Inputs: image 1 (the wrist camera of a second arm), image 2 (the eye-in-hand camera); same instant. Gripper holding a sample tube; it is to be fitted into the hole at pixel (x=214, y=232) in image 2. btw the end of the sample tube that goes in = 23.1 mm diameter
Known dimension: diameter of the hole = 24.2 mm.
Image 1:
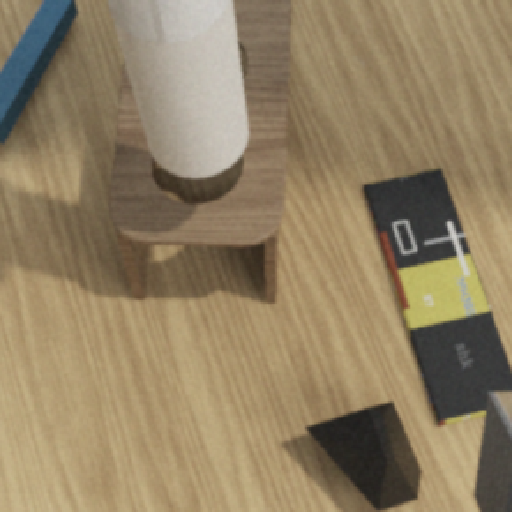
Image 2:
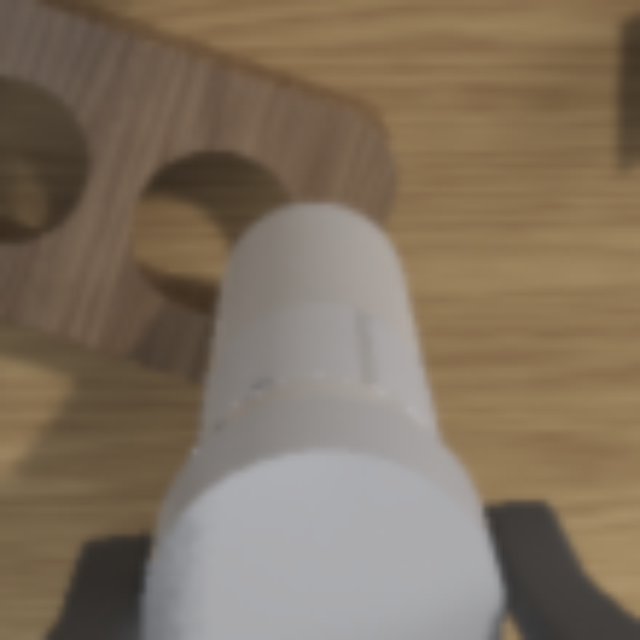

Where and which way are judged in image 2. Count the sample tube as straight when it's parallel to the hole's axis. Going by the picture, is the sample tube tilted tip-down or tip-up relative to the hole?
tip-up

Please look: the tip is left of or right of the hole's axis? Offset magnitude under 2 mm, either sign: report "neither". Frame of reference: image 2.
right

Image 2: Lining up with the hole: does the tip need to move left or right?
left

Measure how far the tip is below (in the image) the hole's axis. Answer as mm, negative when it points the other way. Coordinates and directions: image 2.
+1.3

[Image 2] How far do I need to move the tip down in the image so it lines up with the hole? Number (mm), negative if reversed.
-1.3

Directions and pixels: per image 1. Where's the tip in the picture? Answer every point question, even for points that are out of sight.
(198, 137)

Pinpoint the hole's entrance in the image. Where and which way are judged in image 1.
(197, 163)

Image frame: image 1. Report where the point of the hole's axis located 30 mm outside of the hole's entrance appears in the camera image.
(187, 89)

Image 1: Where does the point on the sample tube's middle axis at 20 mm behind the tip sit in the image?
(187, 80)

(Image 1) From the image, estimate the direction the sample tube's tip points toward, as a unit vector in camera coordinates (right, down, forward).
[0.08, 0.34, 0.94]

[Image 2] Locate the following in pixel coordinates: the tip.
(313, 289)

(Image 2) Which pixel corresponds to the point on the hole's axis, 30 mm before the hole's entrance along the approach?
(206, 280)

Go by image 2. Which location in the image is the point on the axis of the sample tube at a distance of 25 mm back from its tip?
(315, 350)

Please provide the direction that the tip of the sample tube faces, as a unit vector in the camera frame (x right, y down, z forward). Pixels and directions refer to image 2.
[-0.05, -0.21, 0.98]

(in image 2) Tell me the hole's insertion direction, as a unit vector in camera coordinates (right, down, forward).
[-0.07, -0.16, 0.98]

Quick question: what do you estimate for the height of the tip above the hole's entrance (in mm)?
30.1

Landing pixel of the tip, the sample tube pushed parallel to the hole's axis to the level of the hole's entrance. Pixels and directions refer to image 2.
(308, 240)

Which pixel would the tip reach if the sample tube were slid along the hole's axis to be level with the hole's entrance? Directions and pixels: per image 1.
(207, 207)

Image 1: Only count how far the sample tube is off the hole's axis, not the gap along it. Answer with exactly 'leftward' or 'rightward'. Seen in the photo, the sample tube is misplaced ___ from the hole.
rightward

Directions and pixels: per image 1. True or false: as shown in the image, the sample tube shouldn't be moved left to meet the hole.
False
